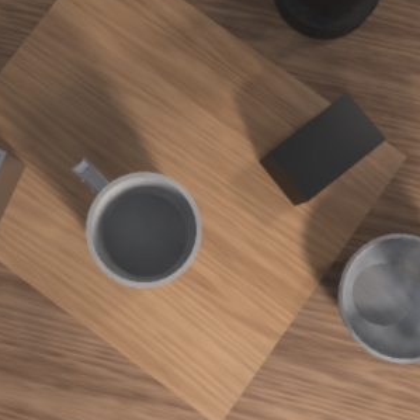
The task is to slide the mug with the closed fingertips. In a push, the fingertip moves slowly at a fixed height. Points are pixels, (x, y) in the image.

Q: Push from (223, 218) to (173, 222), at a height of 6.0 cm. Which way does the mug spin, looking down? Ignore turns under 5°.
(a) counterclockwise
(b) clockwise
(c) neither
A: c
